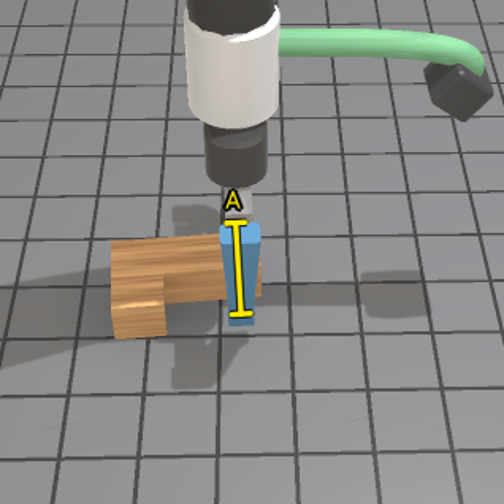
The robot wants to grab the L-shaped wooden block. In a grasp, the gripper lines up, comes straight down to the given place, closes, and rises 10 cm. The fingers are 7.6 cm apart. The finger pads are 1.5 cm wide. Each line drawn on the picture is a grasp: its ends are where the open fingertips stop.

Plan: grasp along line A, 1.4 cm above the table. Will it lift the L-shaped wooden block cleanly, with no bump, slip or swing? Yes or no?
Yes
